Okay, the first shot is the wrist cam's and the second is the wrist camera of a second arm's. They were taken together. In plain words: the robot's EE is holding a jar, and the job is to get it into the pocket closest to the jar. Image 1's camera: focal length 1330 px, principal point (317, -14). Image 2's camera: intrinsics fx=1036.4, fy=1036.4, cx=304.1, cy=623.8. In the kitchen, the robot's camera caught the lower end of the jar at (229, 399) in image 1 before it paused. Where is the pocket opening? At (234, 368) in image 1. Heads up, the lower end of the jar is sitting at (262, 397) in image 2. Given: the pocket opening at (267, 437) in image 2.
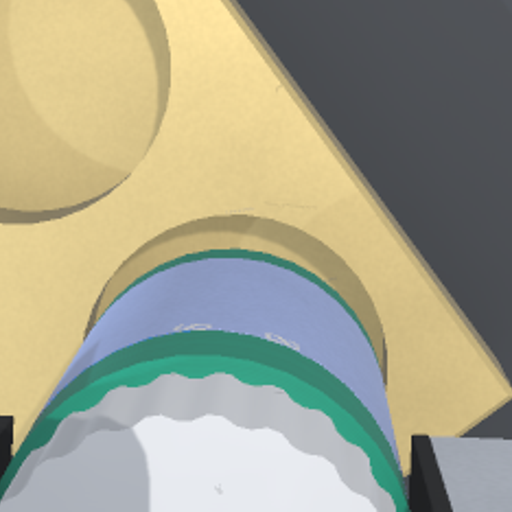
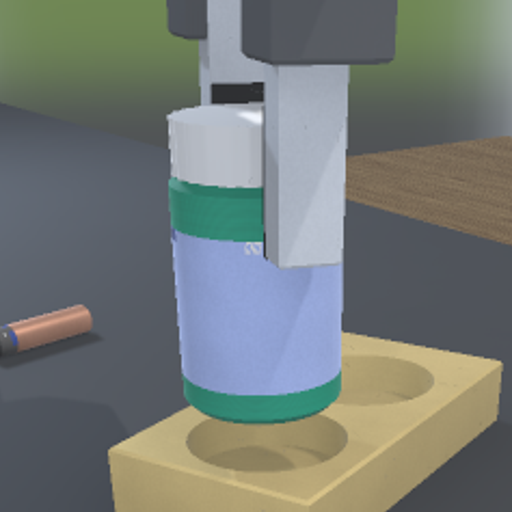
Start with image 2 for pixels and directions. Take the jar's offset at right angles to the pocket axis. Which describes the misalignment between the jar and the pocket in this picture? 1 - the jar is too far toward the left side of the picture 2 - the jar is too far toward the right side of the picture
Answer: 1

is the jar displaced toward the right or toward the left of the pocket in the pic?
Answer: toward the left
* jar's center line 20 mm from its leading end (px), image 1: (220, 451)
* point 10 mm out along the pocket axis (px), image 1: (230, 389)
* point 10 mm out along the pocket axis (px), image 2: (266, 402)
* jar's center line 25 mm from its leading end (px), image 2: (259, 301)
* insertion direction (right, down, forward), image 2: [0.01, 0.83, 0.55]
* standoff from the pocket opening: 11.5 mm
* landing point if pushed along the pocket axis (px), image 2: (264, 438)
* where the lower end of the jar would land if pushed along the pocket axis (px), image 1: (234, 374)

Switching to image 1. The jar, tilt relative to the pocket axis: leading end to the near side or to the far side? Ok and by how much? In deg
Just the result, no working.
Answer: 0 degrees
